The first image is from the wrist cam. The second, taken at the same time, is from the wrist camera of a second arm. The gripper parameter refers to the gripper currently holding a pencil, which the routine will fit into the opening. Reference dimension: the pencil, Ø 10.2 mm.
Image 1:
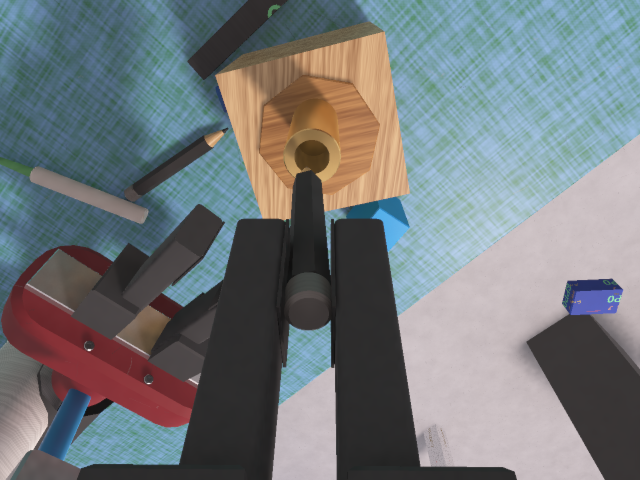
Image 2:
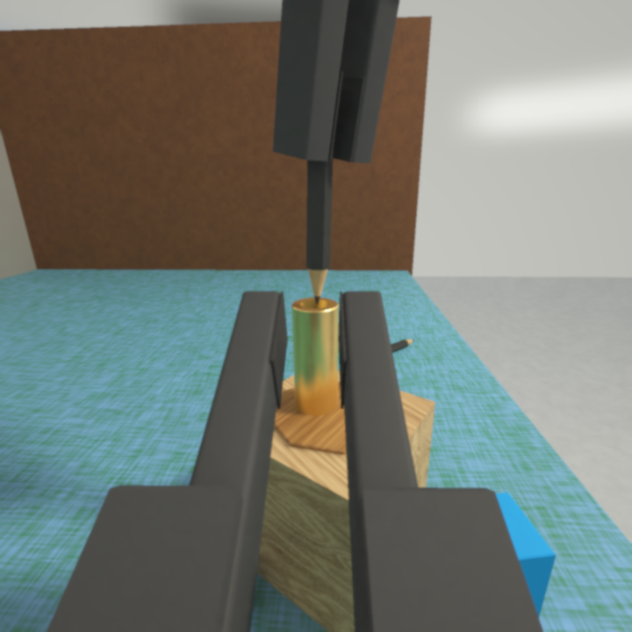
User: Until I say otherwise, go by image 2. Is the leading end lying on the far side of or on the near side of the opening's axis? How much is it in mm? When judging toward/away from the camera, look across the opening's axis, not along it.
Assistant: Near side, 4 mm
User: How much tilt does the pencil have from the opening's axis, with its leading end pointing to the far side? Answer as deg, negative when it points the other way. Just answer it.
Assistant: -2
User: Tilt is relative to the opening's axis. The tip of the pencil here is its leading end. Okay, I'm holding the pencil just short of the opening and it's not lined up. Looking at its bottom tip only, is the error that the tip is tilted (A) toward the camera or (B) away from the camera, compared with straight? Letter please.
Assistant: A
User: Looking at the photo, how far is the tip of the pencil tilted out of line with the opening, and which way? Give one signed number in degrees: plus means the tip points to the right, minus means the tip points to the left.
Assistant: -2°
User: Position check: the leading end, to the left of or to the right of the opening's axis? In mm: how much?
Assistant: Right, 1 mm
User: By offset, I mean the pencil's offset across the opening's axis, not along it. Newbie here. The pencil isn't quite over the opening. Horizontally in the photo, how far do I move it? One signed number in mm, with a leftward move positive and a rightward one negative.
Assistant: +1 mm
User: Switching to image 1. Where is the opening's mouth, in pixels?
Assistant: [312, 157]
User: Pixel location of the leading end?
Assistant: [306, 167]
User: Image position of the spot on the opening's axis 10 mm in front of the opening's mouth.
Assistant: [311, 166]
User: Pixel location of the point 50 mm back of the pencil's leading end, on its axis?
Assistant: [307, 229]
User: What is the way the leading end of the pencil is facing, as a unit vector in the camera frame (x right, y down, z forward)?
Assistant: [-0.03, -0.48, 0.88]
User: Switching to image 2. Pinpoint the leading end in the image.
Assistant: [317, 304]
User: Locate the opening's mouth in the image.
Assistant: [315, 303]
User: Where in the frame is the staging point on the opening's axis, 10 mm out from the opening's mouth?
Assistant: [314, 282]
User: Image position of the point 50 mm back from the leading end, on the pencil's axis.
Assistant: [319, 185]
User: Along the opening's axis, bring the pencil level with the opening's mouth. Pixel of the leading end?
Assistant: [317, 306]
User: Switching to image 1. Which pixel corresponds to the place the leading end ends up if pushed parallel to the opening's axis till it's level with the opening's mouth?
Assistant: [306, 166]
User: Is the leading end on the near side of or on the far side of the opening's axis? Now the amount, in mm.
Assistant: Far side, 4 mm
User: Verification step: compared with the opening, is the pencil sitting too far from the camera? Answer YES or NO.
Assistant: YES
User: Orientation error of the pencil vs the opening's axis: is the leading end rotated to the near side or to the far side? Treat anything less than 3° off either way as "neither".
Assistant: neither
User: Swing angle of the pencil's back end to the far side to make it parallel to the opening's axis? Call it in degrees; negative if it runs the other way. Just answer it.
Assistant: 0
